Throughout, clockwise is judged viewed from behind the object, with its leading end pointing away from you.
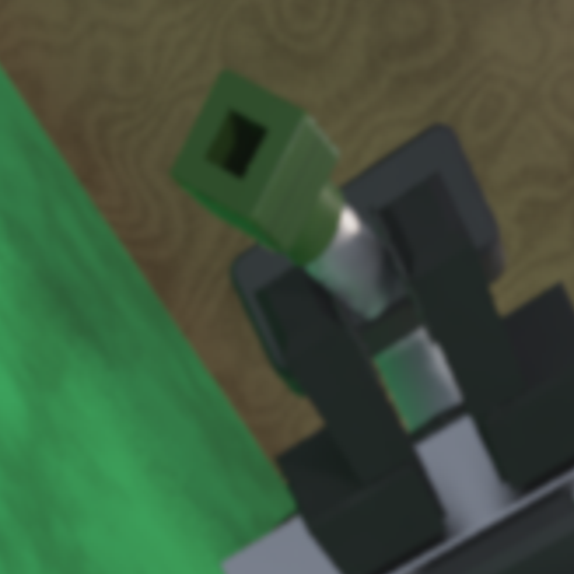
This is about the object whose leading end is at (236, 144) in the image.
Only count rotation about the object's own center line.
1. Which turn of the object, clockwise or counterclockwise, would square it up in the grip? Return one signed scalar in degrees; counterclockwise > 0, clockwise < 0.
30
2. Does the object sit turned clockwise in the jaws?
yes
